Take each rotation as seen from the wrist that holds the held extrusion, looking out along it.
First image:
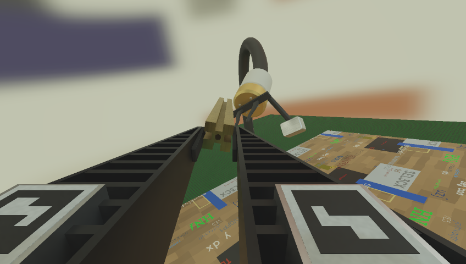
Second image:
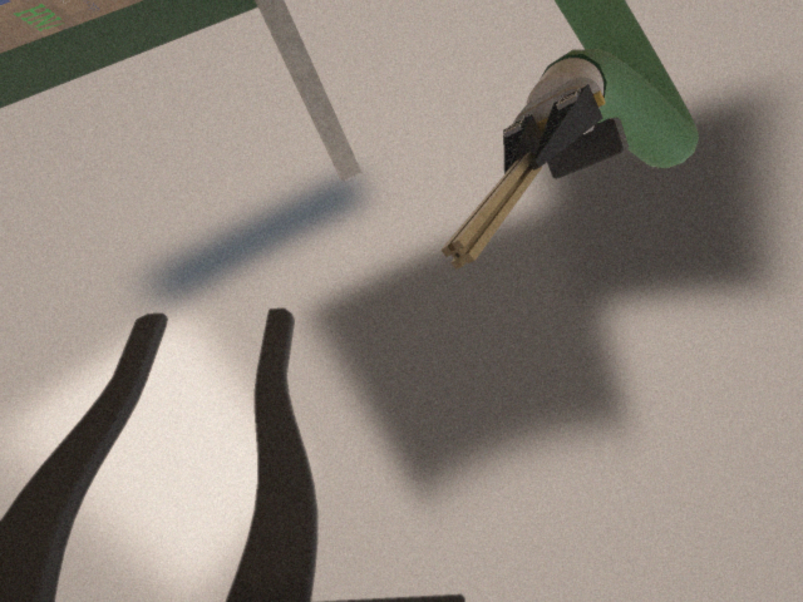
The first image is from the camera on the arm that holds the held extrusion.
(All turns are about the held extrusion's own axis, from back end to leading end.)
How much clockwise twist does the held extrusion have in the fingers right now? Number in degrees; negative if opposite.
9
